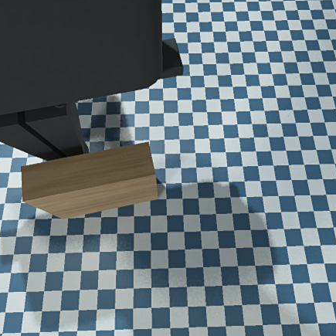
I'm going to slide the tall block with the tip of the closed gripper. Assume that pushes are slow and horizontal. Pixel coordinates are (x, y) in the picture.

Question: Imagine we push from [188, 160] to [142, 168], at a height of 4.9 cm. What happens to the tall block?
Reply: It slides along with almost no turn.
